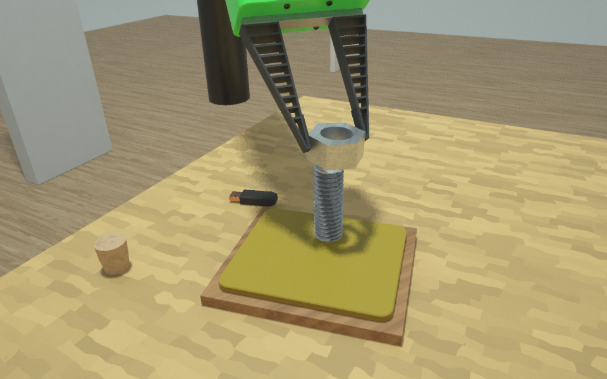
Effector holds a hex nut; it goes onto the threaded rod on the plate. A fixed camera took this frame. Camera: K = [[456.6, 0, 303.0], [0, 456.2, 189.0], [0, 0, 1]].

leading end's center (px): (335,157)
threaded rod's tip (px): (328,165)
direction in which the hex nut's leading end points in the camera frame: [-0.02, 0.85, 0.52]
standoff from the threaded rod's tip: 7 mm
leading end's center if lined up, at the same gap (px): (328,157)
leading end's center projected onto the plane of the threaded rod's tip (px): (335,165)
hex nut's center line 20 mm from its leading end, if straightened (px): (335,133)
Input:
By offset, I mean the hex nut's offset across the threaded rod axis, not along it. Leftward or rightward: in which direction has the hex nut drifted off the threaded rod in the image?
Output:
Rightward
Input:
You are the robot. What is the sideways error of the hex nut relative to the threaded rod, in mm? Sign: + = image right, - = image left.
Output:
+5 mm
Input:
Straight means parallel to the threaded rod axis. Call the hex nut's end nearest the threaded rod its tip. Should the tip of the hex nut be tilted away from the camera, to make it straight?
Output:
No
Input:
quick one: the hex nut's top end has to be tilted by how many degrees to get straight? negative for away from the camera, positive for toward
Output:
-2°
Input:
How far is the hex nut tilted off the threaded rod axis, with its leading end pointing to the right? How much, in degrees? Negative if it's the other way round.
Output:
-2
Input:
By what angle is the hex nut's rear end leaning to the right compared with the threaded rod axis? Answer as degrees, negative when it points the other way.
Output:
2
